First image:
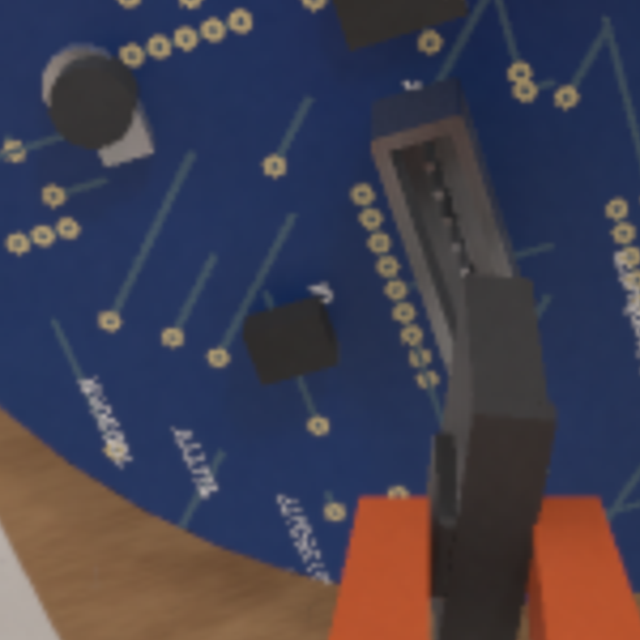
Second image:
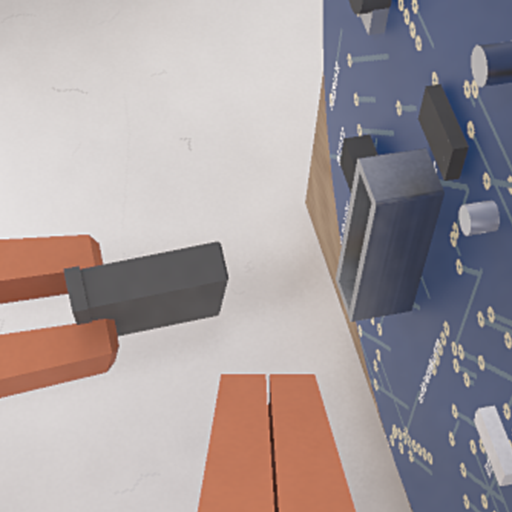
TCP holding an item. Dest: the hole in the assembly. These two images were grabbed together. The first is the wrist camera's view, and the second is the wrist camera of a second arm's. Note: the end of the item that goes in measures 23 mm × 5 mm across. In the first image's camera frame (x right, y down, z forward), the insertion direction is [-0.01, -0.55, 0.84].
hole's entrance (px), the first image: (460, 268)
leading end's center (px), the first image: (477, 405)
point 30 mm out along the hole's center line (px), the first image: (473, 453)
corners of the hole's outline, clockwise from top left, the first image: (388, 151), (450, 133), (528, 376), (470, 392)
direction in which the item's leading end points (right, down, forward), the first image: [-0.02, -0.61, 0.80]
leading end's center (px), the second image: (220, 280)
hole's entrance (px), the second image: (354, 244)
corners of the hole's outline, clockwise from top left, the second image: (359, 171), (371, 203), (349, 311), (339, 281)
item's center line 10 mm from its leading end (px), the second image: (146, 295)
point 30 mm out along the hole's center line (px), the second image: (131, 282)
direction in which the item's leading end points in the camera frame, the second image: [0.98, -0.21, 0.08]
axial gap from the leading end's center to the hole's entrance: 18 mm
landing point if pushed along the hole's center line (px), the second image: (351, 258)
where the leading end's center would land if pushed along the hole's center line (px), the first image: (469, 299)
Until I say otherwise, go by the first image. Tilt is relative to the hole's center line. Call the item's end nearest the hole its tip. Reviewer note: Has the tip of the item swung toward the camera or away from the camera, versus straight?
The tip has swung 4° toward the camera.
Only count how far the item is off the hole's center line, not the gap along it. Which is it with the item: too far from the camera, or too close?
Too far from the camera, 3 mm.
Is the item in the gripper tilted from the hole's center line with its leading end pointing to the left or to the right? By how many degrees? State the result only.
0 deg
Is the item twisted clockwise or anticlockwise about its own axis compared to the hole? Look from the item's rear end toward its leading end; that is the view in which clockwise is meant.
clockwise
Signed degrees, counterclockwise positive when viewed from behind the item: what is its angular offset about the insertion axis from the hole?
-23
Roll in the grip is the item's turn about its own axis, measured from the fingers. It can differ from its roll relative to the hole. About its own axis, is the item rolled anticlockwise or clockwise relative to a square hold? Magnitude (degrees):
clockwise, 6 deg
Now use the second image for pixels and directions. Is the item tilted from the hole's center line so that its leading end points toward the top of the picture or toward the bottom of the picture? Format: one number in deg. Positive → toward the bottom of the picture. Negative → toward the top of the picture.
-2
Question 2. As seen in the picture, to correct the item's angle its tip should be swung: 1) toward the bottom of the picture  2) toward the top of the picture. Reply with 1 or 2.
1
